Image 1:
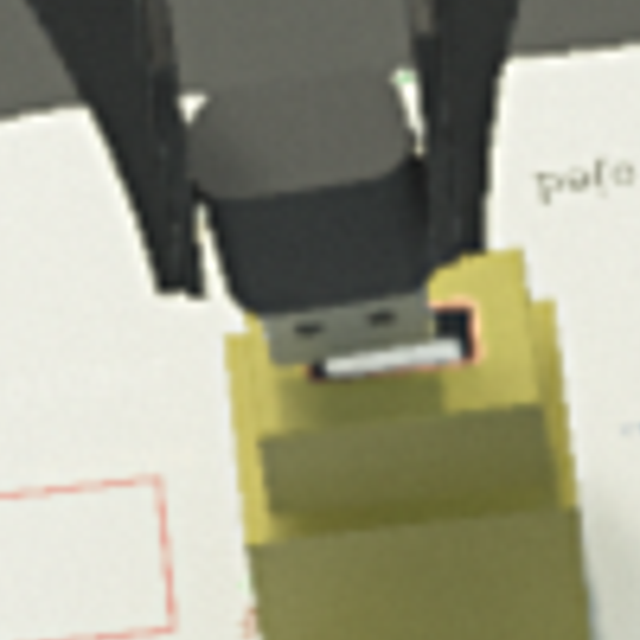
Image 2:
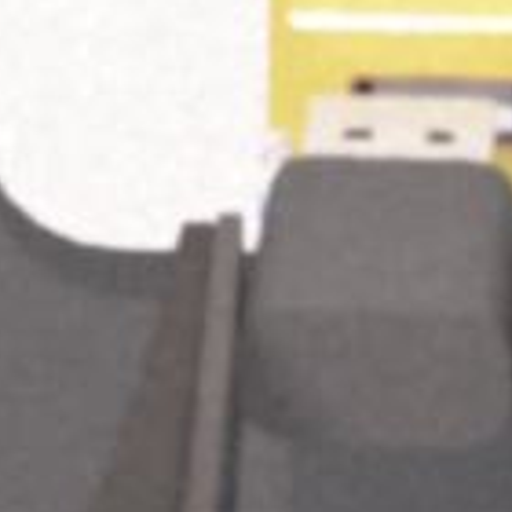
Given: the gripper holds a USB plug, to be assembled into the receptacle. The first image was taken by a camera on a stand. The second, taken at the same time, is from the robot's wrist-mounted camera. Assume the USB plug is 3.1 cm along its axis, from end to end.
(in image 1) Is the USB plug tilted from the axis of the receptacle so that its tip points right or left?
right
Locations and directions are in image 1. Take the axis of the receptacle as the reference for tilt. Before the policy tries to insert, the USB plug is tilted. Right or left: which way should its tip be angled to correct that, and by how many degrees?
Left, 4 degrees
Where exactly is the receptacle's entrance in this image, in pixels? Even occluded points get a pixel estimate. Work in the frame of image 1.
(390,340)
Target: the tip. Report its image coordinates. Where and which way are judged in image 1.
(351,331)
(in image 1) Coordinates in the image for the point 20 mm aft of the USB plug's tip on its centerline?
(317,204)
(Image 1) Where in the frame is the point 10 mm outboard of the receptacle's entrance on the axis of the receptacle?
(383,277)
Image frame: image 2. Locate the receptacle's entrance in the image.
(445,112)
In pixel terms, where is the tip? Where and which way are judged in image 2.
(403,126)
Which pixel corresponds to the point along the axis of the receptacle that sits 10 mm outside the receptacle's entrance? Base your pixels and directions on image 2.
(448,185)
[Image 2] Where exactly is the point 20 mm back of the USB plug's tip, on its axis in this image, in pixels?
(385,280)
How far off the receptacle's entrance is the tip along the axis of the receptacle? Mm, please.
2.2 mm
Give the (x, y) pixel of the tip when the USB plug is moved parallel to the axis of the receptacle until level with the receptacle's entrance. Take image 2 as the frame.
(403,111)
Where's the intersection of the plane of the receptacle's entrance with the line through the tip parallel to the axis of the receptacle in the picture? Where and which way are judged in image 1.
(352,344)
